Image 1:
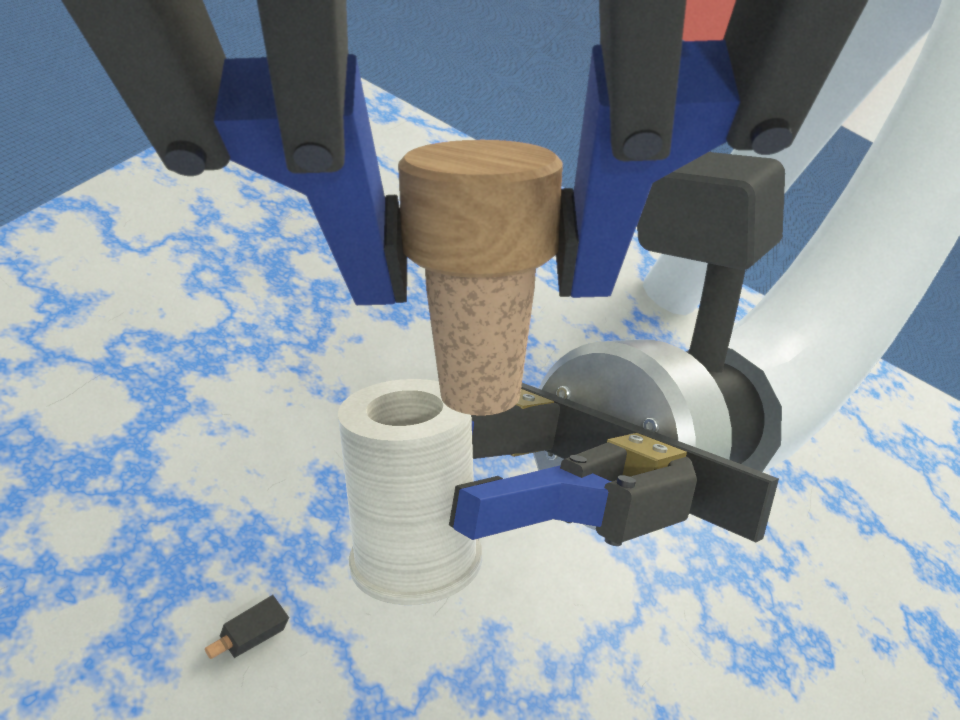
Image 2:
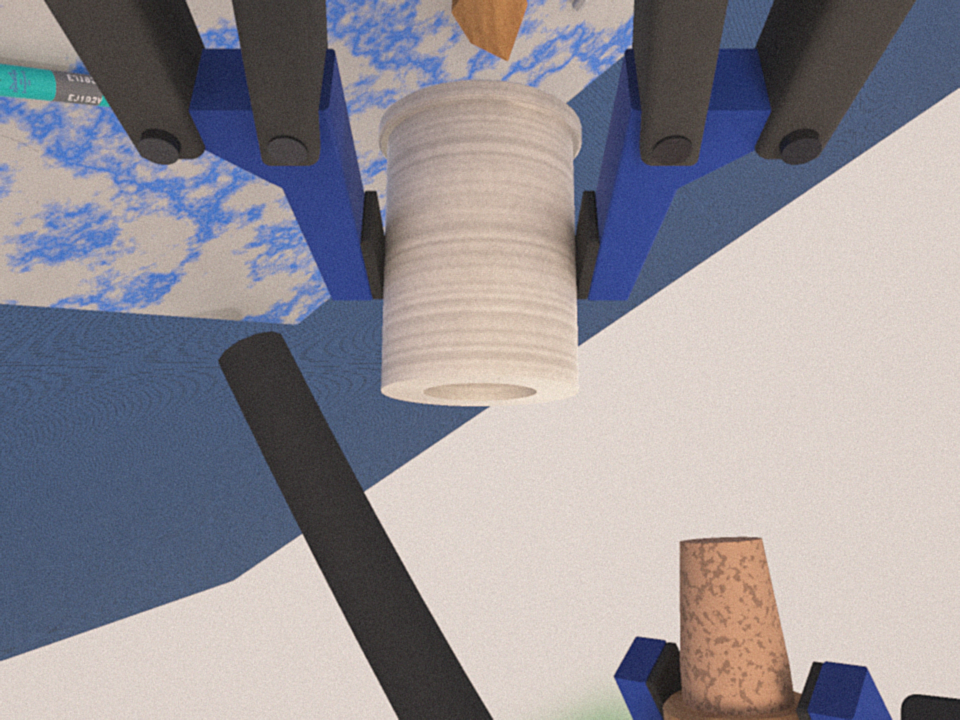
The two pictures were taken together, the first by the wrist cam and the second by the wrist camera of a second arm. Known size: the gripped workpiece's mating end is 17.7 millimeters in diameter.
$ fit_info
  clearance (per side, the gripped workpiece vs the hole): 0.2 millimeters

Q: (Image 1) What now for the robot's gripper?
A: Tilt the gripped workpiece's tail end 4 degrees away from the camera, pivoting on its tip. Shift the gripped workpiece 15.3 mm left and 42.3 mm away from the camera. Then push it straight in.

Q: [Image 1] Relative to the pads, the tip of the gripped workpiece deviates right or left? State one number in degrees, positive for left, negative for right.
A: 2

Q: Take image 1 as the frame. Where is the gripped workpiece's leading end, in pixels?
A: x=480, y=394

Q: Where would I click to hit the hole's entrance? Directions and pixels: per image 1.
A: x=404, y=407

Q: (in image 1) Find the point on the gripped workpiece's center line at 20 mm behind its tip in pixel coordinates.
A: x=480, y=288

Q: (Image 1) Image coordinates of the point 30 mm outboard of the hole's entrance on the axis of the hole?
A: x=395, y=286

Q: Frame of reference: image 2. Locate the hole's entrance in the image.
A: x=480, y=392

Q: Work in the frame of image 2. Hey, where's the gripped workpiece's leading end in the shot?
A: x=720, y=539

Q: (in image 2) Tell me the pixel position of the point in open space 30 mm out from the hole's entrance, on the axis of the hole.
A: x=480, y=588

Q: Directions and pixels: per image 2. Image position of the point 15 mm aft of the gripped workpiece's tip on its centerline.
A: x=730, y=629

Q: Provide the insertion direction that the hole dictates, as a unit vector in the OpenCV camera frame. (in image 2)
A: [0.00, -0.98, 0.20]

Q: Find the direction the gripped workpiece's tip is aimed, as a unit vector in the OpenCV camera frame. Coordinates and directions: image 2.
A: [-0.06, -0.98, 0.17]

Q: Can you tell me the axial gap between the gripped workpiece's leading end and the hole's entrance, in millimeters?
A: 23.3

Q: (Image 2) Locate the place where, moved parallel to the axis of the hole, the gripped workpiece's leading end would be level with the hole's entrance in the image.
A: x=712, y=407

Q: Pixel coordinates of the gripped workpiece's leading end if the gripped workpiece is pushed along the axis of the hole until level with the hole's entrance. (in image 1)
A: x=483, y=506

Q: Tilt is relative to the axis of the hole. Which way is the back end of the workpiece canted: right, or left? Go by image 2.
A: It's canted right.

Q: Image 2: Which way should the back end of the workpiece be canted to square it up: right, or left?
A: It should be canted left.
